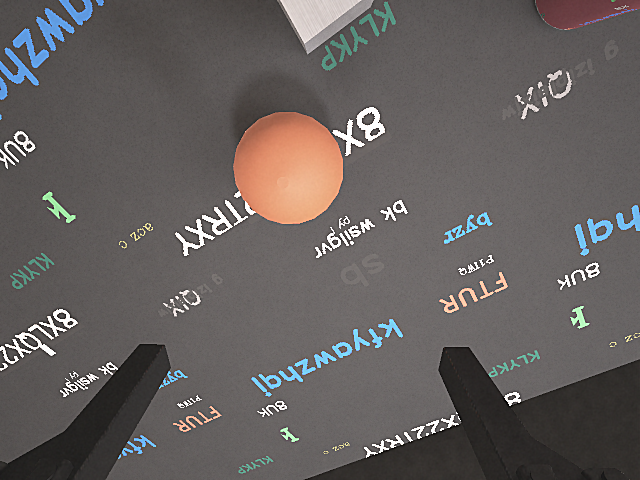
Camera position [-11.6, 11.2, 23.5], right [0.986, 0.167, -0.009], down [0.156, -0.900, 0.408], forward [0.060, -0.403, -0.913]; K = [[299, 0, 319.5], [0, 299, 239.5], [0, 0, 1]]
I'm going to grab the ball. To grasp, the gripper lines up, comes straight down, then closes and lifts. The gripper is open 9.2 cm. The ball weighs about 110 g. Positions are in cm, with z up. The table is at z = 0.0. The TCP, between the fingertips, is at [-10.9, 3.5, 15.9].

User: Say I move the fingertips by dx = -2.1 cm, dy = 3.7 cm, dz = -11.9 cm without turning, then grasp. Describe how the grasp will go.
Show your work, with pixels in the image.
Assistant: Open fingertips: [220, 169] and [362, 170]
Their height above the table: 4.1 cm
Way in: clear.
The fingers overlap it by 3.1 cm from their tips.
Width at the pads: 6.9 cm
Once gripped, the pads press on it about 10° from head-on.
Weight: about 110 g
Center of mass: [289, 170], 0.2 cm horizontally from the middle of where it's gripped
The pads can hold that.
Answer: It's held firmly, and lifts cleanly.

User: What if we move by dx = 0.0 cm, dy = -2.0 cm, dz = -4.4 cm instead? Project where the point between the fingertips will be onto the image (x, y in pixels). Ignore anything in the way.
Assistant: [303, 319]

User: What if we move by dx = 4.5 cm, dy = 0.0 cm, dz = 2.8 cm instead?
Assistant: [466, 462]
